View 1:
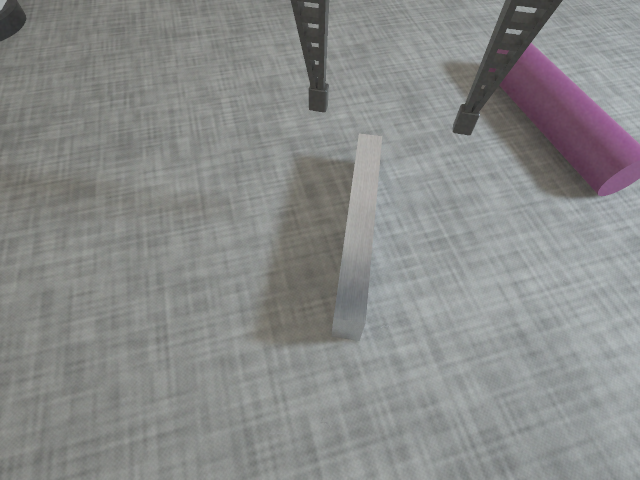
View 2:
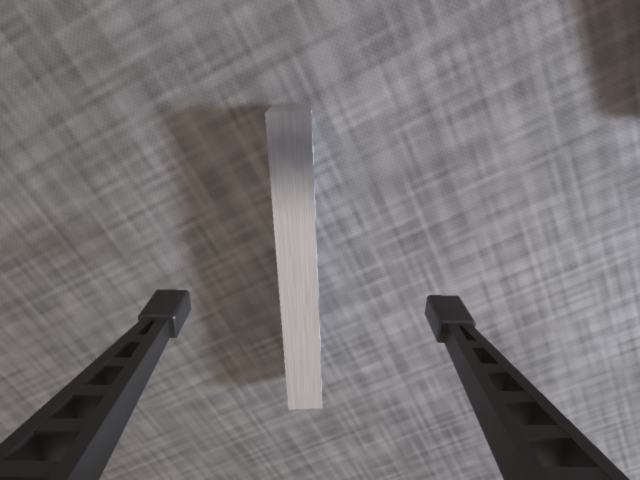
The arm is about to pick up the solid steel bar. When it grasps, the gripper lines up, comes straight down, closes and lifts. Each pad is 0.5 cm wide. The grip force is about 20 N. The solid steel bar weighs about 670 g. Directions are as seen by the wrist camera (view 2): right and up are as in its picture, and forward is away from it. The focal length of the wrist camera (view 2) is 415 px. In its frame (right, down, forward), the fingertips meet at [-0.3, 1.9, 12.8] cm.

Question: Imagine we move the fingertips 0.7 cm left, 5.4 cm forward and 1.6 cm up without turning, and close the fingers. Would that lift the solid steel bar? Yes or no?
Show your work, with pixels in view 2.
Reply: Open fingertips: [212, 246] and [377, 250]
Their height above the table: 3.5 cm
Way in: clear.
Between the pads: nothing. They close 0.3 cm short of it.
Answer: No
